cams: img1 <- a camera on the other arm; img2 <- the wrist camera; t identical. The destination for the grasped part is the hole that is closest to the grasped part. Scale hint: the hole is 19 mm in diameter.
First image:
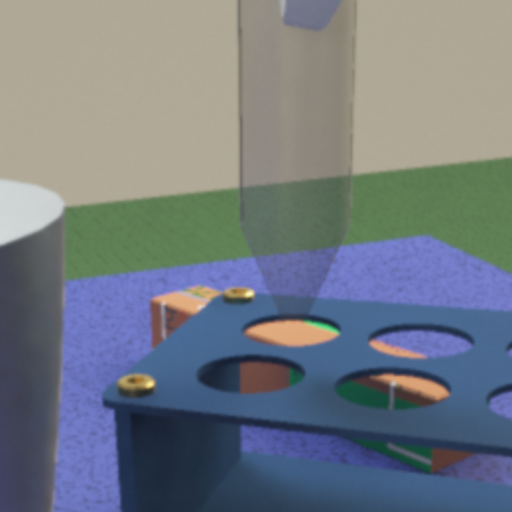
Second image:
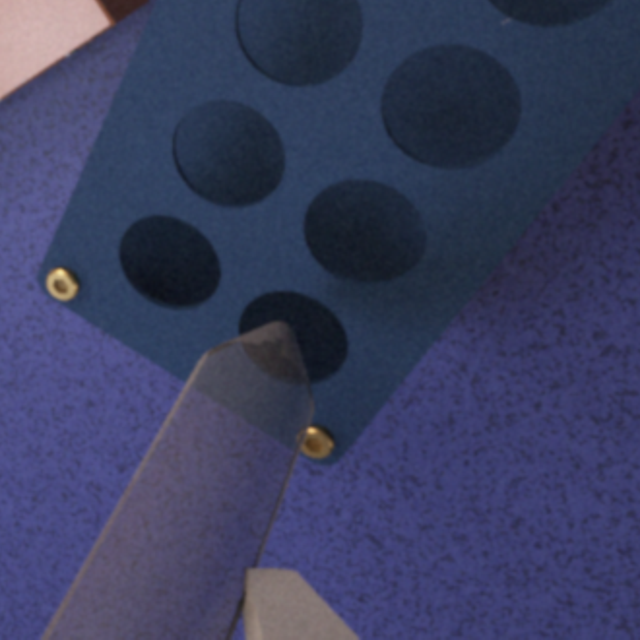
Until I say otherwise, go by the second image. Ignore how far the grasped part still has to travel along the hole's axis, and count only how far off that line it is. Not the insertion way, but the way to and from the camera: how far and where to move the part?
7 mm farther from the camera
